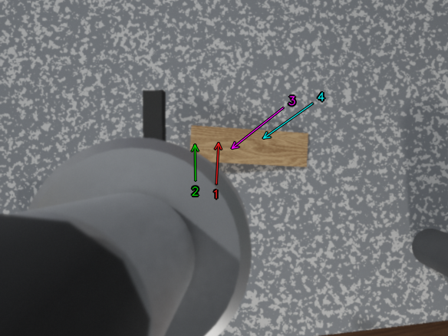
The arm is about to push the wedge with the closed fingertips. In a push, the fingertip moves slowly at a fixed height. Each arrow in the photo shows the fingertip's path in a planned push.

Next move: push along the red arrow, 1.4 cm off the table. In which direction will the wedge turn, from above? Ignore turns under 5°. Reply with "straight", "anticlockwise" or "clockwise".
clockwise
